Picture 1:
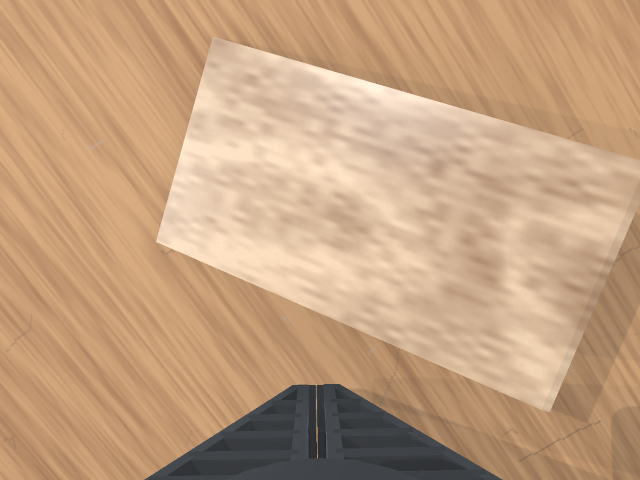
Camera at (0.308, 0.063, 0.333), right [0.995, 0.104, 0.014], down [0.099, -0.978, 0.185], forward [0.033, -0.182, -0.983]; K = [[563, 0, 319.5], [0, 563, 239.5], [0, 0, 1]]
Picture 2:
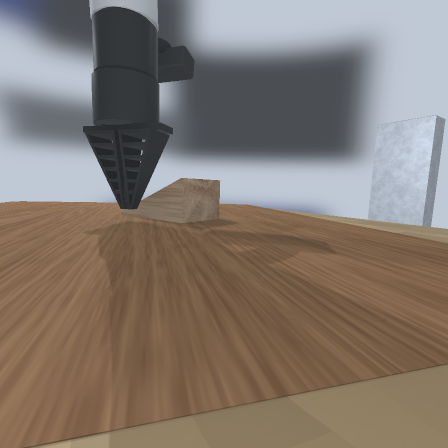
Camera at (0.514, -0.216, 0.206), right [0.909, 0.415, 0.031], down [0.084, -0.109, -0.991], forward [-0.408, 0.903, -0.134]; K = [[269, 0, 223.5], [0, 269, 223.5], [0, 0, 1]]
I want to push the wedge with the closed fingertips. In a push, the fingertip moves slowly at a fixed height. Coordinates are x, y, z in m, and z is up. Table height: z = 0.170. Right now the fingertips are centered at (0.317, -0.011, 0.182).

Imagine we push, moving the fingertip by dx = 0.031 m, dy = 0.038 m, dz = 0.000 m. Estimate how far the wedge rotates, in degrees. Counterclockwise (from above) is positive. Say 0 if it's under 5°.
24

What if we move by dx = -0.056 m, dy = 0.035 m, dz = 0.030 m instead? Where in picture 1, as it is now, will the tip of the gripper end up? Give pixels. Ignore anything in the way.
(81, 290)
